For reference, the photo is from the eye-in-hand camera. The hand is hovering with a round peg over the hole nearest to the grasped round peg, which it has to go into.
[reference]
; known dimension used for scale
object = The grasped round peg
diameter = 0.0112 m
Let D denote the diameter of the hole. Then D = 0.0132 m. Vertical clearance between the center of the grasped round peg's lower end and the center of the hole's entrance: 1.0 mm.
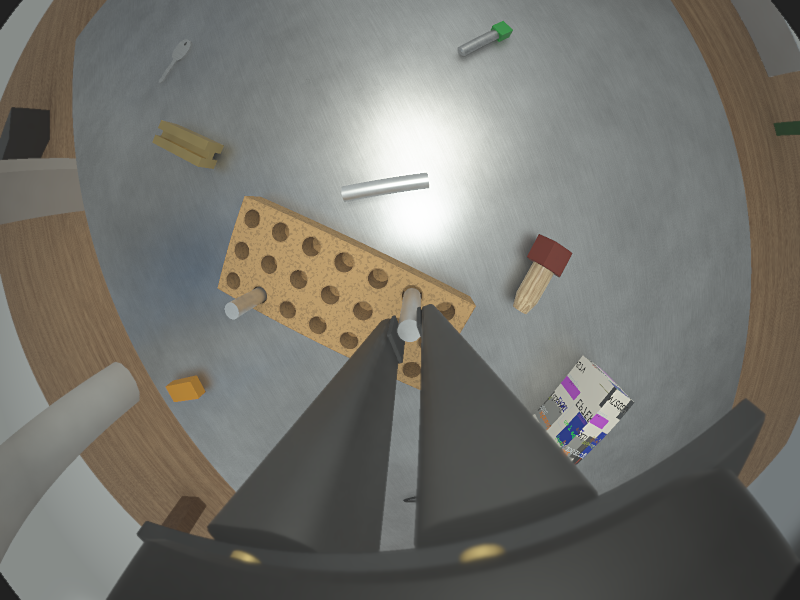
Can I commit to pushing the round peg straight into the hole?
Yes. It's lined up and straight, so slide it straight in.

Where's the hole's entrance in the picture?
(412, 295)

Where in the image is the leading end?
(412, 296)

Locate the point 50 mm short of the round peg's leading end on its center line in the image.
(410, 323)

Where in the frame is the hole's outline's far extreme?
(411, 305)

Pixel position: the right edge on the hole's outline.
(422, 296)

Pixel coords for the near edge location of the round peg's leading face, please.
(412, 288)

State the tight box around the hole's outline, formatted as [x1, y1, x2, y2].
[401, 286, 422, 305]

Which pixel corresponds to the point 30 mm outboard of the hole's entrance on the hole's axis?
(411, 310)

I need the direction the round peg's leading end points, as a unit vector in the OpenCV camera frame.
[0.07, -0.28, 0.96]

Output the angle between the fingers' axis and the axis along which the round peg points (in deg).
0°

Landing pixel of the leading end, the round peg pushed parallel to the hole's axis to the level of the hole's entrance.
(412, 296)
